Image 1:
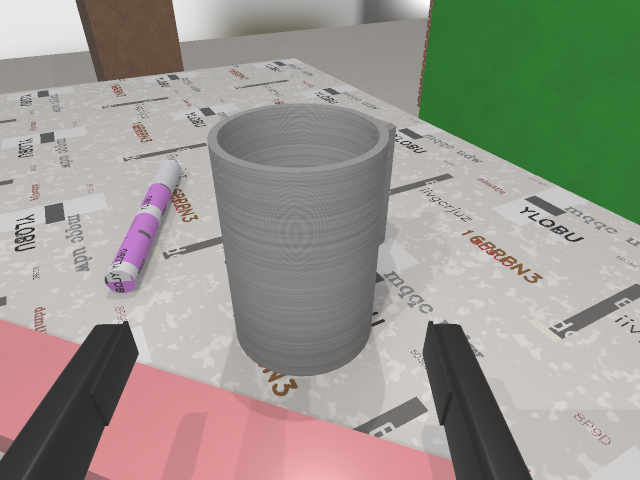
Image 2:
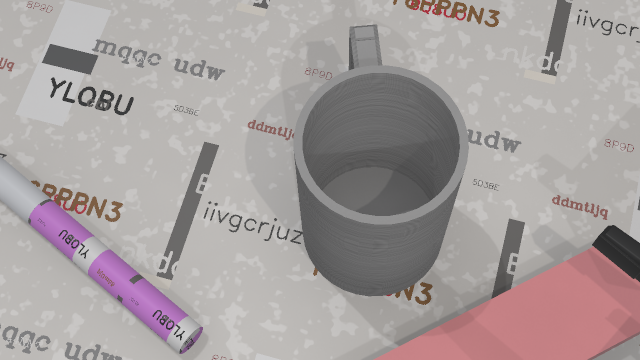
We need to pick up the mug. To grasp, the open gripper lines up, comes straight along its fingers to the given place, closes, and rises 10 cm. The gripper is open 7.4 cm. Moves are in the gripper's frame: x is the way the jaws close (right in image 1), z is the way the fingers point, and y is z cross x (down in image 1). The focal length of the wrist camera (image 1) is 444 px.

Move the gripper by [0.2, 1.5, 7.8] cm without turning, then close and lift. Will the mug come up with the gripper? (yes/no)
yes

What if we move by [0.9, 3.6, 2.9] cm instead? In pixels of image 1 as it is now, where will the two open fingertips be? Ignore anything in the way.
[210, 345] and [419, 345]

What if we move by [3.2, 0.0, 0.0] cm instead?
[259, 337] and [549, 336]

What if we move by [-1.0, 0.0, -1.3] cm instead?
[71, 378] and [392, 378]

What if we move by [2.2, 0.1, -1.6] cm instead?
[210, 394] and [537, 393]

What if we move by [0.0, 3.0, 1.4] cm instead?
[171, 369] and [403, 368]
